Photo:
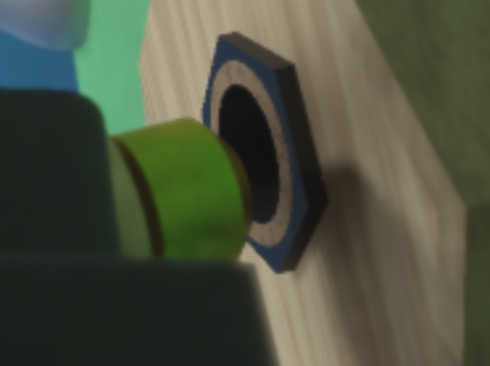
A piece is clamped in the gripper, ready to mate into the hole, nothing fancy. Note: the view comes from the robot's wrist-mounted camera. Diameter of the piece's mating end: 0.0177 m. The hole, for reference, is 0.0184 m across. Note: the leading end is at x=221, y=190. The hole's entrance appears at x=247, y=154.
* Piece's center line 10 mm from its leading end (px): x=137, y=213
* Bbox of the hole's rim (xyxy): [218, 83, 280, 224]
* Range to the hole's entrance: 10.7 cm
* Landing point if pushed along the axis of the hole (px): x=300, y=171

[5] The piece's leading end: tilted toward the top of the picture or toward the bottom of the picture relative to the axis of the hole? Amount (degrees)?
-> 2° up

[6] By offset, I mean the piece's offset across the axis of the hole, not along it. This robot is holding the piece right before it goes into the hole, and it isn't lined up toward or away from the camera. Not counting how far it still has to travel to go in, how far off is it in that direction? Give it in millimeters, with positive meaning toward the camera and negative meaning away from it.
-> +14.1 mm

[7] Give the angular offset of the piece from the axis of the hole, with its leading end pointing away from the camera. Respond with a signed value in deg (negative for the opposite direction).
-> 8

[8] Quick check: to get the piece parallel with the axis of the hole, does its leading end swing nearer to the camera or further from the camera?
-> Nearer
